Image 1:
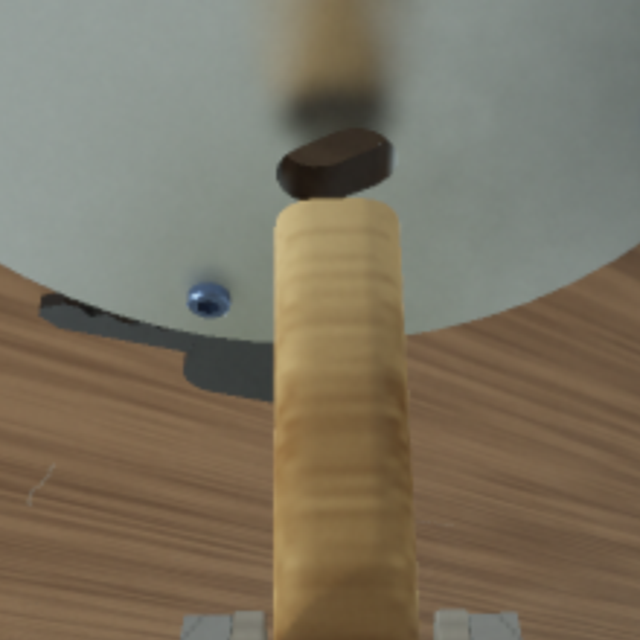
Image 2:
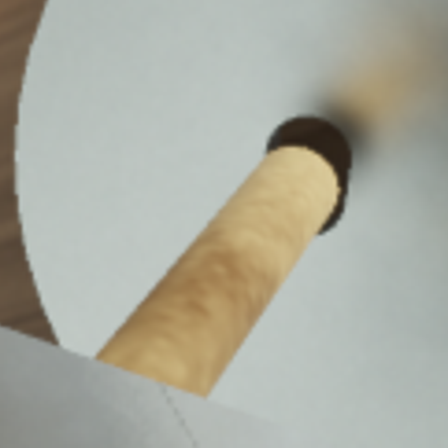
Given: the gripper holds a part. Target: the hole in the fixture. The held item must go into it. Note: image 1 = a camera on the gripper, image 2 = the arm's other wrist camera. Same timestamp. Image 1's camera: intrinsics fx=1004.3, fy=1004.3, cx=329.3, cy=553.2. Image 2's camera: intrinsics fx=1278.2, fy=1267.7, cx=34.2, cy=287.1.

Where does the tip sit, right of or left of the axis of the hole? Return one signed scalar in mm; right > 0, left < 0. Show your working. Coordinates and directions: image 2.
Tip at (282, 203), hole at (305, 177)
Gap along the axis ≈ 6.4 mm
Pushed straight in, it lands at (303, 177)
Its miss has a component of 2.1 px left
Scale that way ≈ 11.52 px/mm
Offset = 2.1 / 11.52 = 0.2 mm
So: -0.2
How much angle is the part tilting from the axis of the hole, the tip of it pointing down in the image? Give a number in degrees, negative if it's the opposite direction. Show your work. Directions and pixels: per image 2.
Tip at (282, 203)
20 mm back along its center line: (201, 310)
If it were straight, that would be at (201, 306)
The difference has a component of 3.5 px down in the image
At about 12.48 px/mm, that's 3.5 / 12.48 = 0.3 mm
Its tail end leans asin(0.3 / 20) = 1° that way, so its tip points up in the image
So: -1
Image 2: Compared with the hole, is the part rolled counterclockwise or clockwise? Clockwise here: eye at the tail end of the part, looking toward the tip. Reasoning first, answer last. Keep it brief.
Across its tip, its midline runs from (247, 179) to (317, 228)
Matched to the hole, that would run from (241, 195) to (324, 212)
So it's rolled about 28° clockwise
So: clockwise
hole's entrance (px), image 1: (336, 167)
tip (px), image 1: (337, 227)
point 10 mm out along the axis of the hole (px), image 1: (336, 260)
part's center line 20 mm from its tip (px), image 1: (341, 429)
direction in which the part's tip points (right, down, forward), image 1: [-0.01, -0.93, 0.37]
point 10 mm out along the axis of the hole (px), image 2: (271, 220)
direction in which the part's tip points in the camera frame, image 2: [0.44, -0.43, 0.79]
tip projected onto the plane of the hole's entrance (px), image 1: (337, 169)
